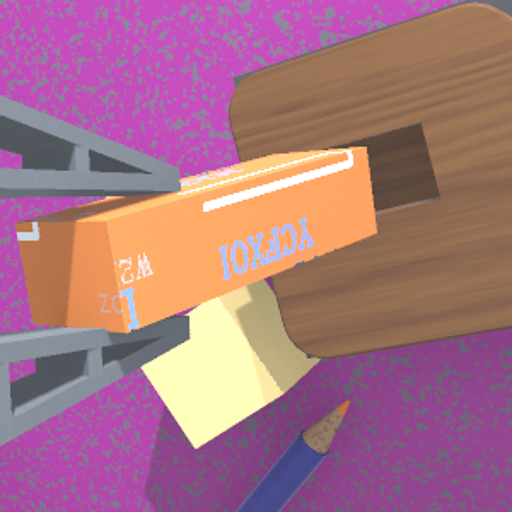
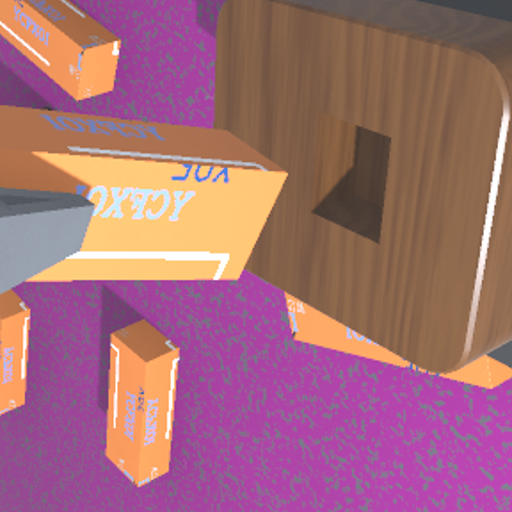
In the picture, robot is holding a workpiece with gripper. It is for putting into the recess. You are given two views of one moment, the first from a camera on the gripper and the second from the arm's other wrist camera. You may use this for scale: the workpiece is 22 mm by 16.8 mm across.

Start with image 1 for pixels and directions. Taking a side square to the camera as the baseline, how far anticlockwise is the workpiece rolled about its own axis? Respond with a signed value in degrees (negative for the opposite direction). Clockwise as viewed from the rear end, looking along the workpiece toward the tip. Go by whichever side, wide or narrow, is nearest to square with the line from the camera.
-13
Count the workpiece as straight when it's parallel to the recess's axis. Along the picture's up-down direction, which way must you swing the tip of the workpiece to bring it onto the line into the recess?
Downward
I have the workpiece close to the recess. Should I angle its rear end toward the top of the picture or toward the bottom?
Top
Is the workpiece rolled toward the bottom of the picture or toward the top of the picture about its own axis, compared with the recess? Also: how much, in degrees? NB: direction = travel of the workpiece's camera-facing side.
9° down
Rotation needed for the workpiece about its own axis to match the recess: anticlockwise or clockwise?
Anticlockwise
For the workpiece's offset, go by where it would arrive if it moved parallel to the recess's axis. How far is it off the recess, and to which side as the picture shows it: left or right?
4.1 mm to the left
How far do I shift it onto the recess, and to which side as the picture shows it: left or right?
4.1 mm to the right
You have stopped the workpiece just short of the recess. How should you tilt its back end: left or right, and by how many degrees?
Right, 19°
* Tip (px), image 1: (324, 192)
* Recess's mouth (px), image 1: (380, 174)
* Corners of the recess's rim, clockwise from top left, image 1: (322, 149), (420, 122), (440, 199), (341, 223)
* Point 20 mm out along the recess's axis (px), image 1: (358, 182)
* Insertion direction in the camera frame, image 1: [0.44, -0.16, 0.88]
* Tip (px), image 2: (232, 204)
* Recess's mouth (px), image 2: (348, 177)
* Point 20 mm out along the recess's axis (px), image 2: (276, 205)
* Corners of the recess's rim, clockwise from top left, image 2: (319, 111), (391, 137), (379, 244), (311, 212)
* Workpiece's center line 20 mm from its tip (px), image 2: (152, 199)
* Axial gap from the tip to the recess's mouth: 31.7 mm
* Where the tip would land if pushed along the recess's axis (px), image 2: (351, 158)
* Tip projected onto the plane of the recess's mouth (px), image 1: (361, 178)
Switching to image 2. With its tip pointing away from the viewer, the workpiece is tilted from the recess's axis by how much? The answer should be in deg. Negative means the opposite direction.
12
